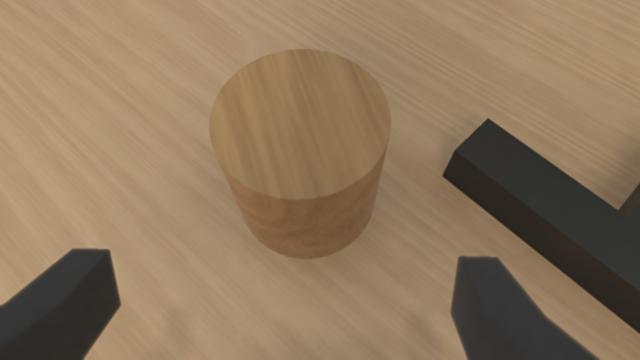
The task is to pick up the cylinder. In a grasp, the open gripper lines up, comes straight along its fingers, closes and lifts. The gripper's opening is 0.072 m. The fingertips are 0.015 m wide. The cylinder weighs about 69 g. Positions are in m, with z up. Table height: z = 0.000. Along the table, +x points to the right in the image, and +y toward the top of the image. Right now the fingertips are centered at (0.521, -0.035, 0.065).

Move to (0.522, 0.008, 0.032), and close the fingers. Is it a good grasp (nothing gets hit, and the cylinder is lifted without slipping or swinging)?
Yes.
